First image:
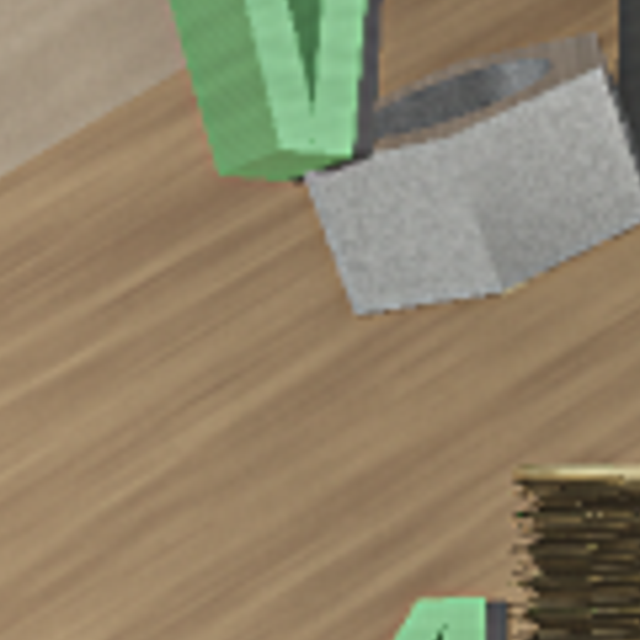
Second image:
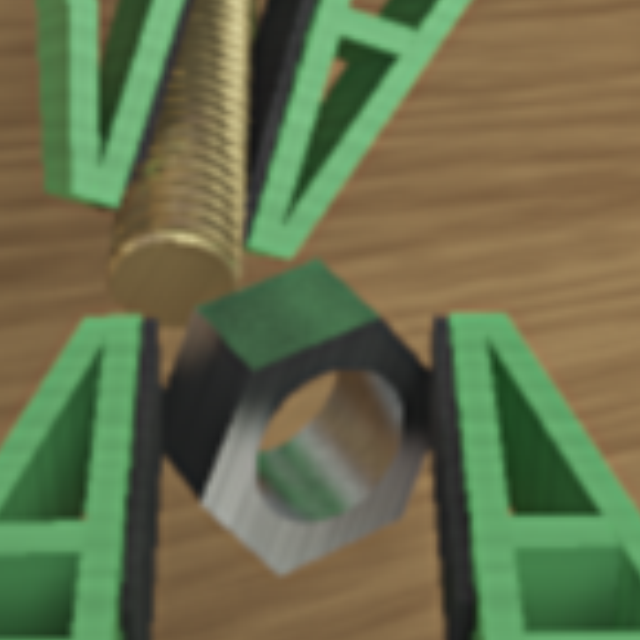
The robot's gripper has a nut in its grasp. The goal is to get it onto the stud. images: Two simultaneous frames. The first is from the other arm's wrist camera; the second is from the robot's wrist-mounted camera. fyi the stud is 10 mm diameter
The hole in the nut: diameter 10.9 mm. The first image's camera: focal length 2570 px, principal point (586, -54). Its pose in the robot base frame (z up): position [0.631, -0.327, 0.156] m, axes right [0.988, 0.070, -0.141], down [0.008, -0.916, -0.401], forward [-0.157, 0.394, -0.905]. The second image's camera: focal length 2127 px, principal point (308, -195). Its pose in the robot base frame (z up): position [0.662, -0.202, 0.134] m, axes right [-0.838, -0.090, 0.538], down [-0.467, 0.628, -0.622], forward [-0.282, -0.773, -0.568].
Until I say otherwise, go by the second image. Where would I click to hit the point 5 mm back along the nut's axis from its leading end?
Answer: (303, 418)
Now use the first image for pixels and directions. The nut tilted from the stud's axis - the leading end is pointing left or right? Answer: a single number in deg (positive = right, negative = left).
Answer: 22
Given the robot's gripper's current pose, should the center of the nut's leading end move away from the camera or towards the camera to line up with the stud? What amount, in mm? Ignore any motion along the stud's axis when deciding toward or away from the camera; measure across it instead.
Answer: Away, 5.0 mm
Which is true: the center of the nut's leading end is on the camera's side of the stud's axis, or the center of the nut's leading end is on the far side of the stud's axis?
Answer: Camera's side
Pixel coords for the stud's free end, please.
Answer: (602, 470)
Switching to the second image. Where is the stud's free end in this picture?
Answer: (173, 285)
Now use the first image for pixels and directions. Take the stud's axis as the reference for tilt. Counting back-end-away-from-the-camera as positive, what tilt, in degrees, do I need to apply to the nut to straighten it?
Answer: 25 degrees
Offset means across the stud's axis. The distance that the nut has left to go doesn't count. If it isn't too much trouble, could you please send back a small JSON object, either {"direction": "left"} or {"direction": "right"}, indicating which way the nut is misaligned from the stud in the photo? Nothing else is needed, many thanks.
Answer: {"direction": "left"}
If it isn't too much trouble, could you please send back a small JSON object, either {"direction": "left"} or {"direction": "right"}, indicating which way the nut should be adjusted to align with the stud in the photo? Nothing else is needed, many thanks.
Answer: {"direction": "right"}
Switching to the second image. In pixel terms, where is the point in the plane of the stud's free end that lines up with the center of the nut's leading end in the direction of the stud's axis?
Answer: (273, 262)
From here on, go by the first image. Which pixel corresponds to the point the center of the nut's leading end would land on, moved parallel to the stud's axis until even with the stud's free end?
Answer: (493, 458)
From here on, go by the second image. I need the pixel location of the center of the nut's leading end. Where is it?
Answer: (268, 380)
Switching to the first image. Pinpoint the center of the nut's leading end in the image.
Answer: (506, 246)
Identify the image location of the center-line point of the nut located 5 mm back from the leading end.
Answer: (475, 158)
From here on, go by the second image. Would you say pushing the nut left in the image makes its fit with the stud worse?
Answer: No
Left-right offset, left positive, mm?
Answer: -7.1 mm
